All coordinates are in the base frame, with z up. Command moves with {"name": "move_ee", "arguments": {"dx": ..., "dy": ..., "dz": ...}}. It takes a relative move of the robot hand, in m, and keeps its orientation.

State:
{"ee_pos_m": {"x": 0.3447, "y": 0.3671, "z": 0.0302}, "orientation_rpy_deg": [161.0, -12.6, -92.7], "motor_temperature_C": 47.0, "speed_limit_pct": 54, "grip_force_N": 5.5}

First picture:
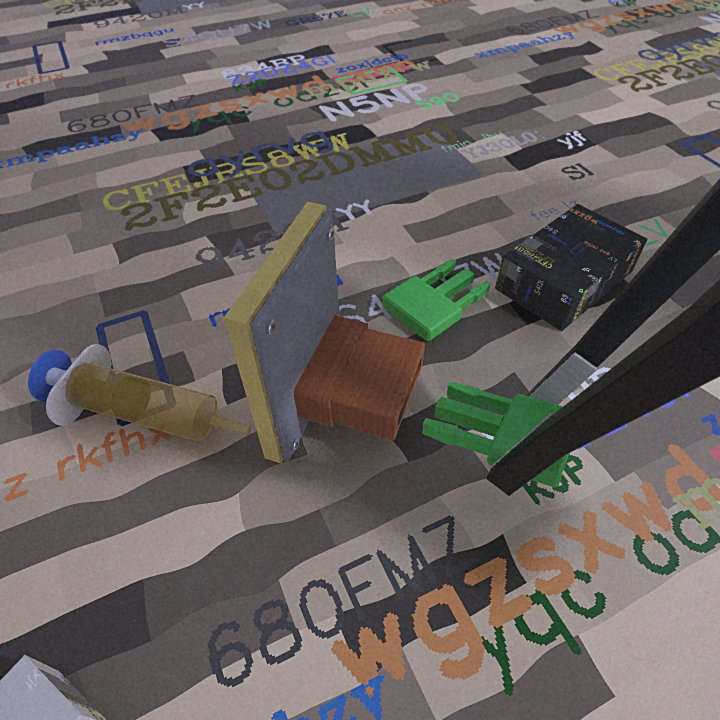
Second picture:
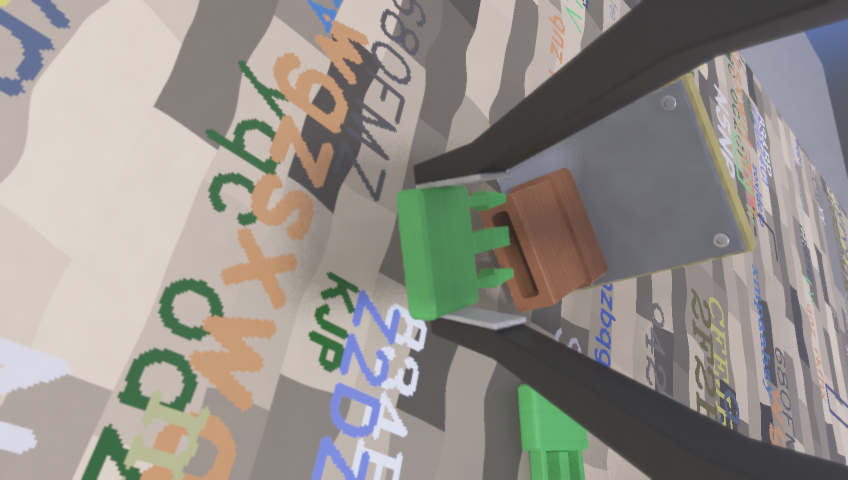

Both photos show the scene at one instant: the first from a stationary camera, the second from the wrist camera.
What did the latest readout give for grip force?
5.5 N
